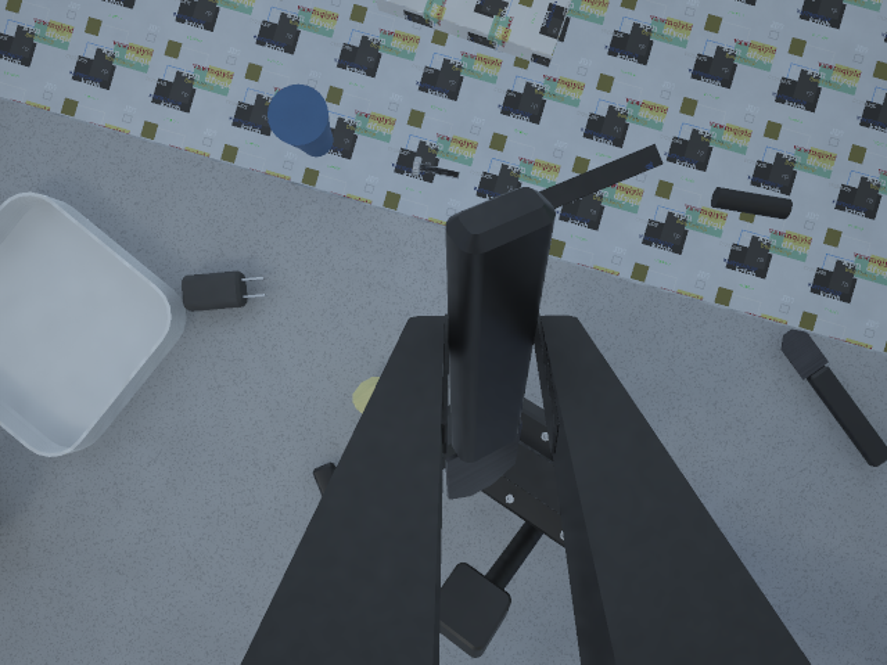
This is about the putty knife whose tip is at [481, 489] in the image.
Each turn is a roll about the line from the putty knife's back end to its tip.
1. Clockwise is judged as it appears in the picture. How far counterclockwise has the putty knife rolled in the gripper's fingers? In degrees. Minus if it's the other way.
29
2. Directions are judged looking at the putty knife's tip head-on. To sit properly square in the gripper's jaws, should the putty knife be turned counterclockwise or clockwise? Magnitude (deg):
counterclockwise, 29°
